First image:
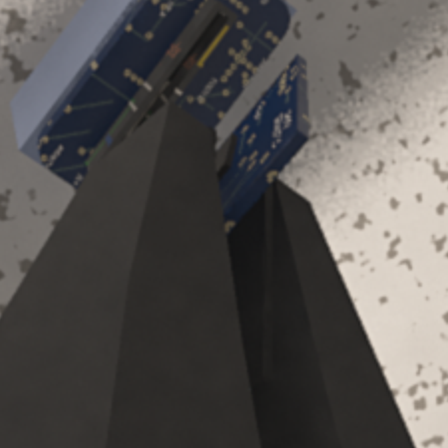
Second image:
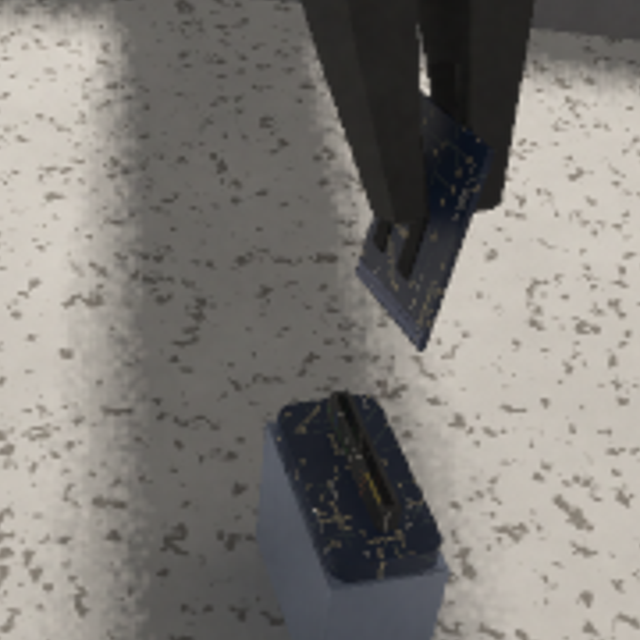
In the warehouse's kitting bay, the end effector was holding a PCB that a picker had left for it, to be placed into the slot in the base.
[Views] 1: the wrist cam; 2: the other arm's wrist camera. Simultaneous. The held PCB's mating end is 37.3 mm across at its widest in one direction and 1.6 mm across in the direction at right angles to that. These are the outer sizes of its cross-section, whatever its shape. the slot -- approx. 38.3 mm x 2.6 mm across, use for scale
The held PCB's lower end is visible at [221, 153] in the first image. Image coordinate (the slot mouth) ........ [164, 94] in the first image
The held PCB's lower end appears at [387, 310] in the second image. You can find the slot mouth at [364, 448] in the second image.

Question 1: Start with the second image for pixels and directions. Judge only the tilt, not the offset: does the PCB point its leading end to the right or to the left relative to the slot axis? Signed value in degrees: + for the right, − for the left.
-8

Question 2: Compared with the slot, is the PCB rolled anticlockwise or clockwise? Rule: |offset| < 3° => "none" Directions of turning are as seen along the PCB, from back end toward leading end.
none

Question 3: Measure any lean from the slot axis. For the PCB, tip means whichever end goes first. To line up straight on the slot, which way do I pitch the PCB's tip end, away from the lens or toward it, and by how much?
Away from the lens, 18°

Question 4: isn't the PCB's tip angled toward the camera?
yes
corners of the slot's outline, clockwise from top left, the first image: [219, 10], [229, 18], [109, 178], [98, 171]
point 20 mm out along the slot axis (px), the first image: [187, 118]
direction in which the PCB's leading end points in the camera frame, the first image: [0.08, -0.22, 0.97]
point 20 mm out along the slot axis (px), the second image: [374, 386]
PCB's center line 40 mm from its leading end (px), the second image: [447, 130]
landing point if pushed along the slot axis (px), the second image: [364, 448]
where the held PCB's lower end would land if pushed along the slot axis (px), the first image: [164, 94]
